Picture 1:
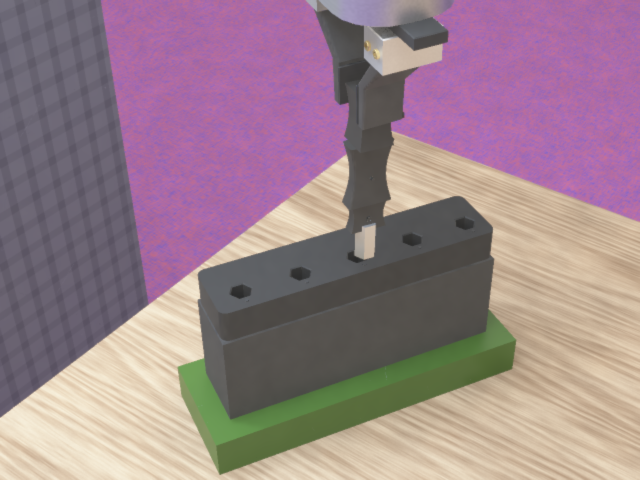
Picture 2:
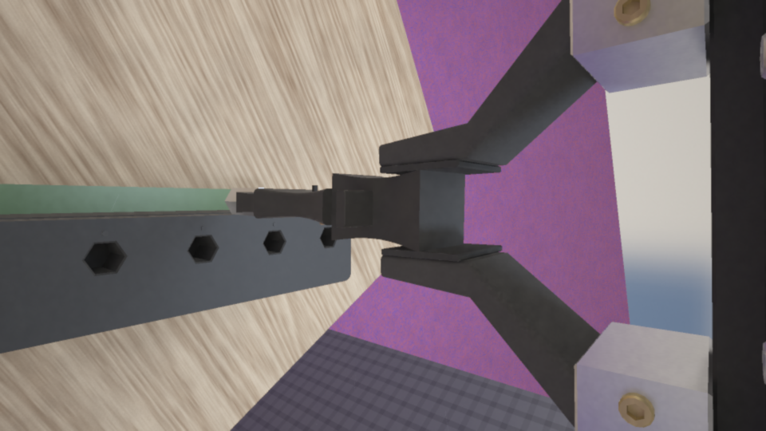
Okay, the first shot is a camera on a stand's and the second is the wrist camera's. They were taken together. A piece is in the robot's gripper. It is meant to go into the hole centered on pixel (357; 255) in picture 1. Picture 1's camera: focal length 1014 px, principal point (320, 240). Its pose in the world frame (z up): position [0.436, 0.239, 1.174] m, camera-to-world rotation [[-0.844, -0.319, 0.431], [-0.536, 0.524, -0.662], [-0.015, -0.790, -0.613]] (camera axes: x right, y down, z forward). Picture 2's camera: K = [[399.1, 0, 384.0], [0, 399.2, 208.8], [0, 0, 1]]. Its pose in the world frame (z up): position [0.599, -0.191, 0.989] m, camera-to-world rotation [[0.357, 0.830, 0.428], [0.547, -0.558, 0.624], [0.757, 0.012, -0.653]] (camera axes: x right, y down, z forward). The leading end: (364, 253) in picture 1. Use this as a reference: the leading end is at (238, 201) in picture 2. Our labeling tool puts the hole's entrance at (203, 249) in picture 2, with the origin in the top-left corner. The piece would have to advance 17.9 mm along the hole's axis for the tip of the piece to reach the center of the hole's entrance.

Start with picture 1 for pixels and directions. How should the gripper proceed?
Tilt the piece's back end 2° nearer to the camera, pivoting on its leading end. Shift the piece 4 mm to the left and 20 mm further from the camera. Then guide it straight in.
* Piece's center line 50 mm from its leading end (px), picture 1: (367, 172)
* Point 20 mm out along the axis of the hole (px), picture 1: (357, 226)
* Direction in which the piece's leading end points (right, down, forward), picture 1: [0.00, 0.81, 0.59]
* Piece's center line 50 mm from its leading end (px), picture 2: (316, 204)
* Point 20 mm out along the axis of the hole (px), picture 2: (227, 253)
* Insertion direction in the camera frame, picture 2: [-0.76, -0.01, 0.65]
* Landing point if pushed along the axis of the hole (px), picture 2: (216, 201)
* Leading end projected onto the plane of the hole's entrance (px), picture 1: (364, 279)
